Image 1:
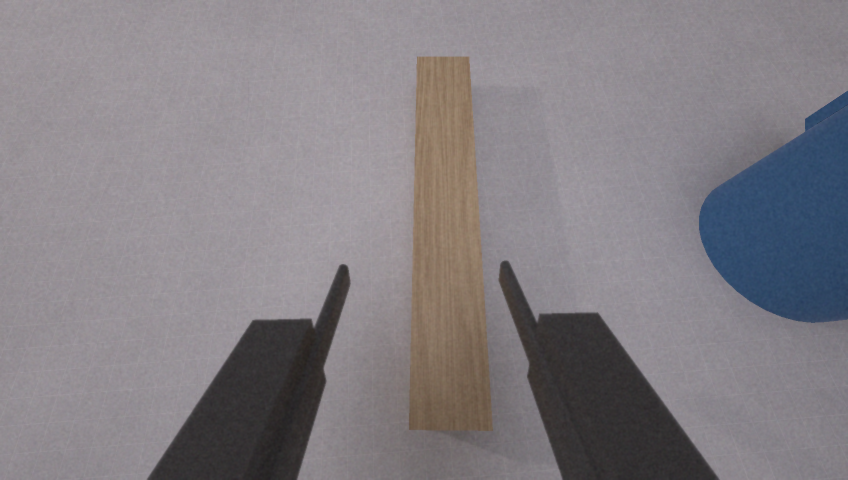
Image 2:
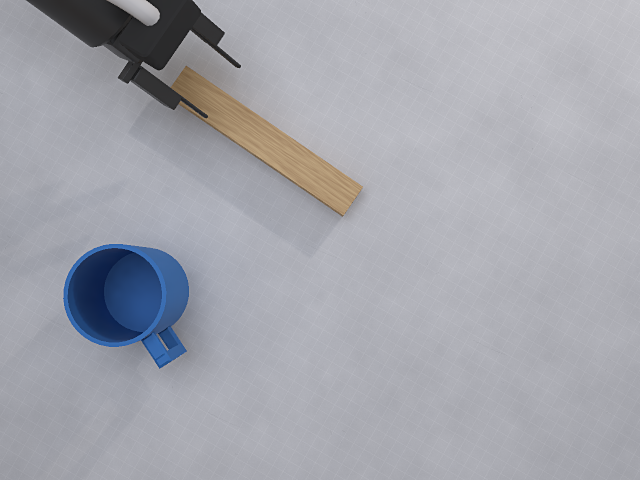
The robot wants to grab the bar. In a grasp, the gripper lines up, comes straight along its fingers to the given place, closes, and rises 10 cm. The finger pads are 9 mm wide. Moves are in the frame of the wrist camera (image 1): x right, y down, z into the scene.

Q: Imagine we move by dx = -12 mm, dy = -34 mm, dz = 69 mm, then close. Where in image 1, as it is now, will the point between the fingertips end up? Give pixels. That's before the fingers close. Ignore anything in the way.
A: [401, 196]

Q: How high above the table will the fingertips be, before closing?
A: 8 mm

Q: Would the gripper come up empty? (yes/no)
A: yes
